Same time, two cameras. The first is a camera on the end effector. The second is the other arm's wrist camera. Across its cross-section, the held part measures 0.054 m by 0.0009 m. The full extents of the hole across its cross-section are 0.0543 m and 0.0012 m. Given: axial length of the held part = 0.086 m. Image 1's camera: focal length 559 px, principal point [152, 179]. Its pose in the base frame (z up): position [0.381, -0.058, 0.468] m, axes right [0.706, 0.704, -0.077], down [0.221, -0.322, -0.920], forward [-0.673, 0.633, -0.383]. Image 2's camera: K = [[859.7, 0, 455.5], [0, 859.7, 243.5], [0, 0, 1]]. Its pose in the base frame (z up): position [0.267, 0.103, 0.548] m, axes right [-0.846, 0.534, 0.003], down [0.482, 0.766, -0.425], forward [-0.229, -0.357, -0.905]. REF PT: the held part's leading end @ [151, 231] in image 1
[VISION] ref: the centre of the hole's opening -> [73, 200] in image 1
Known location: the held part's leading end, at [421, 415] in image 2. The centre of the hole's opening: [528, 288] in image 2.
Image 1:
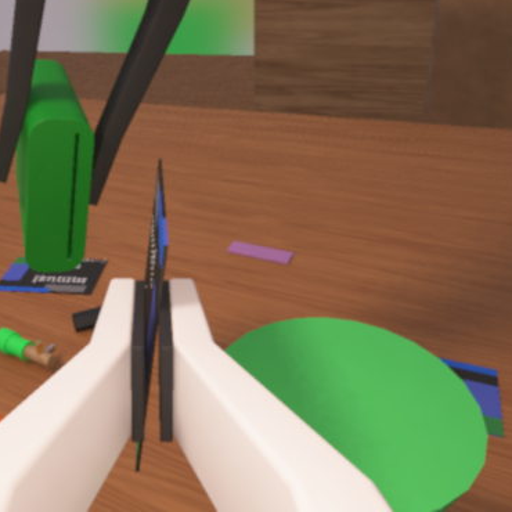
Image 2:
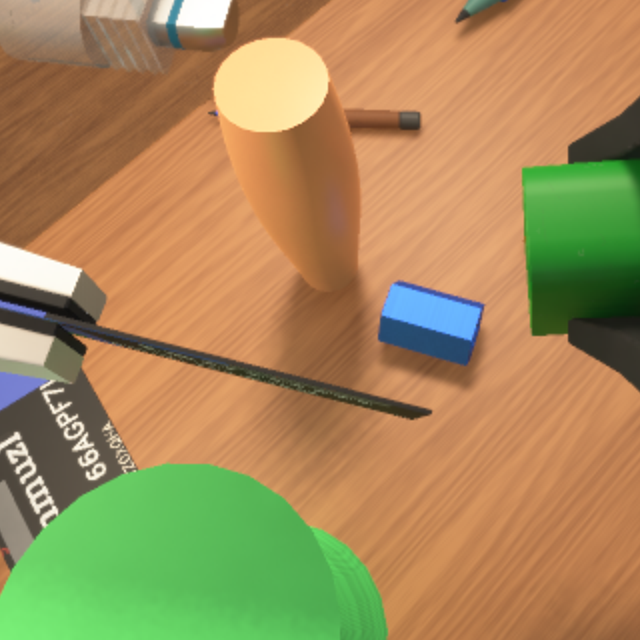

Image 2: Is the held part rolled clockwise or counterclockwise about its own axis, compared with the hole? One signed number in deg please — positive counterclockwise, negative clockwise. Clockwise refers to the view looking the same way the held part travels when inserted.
-1
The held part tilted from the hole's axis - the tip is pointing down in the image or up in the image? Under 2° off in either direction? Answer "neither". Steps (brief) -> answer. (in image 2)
Tip at [421, 415]
50 mm back along its center line: [182, 355]
If it were straight, that would be at [184, 428]
The difference has a component of 73.9 px up in the image
At about 4.92 px/mm, that's 73.9 / 4.92 = 15.0 mm
Its rear end leans asin(15.0 / 50) = 17° that way, so its tip points down in the image
So: Down
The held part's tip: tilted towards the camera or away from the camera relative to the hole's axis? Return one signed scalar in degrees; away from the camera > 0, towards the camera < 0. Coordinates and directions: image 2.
10
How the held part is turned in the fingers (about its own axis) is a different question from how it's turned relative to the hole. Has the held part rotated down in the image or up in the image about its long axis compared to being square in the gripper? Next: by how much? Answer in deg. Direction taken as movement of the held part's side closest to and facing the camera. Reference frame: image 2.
7° down
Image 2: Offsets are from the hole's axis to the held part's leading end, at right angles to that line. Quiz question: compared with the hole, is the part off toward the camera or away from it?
Toward it
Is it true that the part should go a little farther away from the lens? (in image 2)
Yes
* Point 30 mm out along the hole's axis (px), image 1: [85, 242]
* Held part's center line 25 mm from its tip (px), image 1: [151, 257]
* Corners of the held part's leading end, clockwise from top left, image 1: [158, 162], [161, 162], [144, 296], [142, 296]
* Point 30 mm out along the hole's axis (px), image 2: [387, 297]
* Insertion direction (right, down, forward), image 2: [1.00, -0.07, -0.07]
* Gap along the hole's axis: 23.7 mm
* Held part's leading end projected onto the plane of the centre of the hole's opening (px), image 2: [537, 409]
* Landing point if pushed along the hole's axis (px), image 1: [136, 200]
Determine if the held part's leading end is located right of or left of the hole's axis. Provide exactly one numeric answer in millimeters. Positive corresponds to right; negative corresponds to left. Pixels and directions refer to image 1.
22.8
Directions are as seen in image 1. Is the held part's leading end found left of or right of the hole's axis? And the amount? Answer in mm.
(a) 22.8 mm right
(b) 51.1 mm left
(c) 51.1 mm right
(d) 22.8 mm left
a
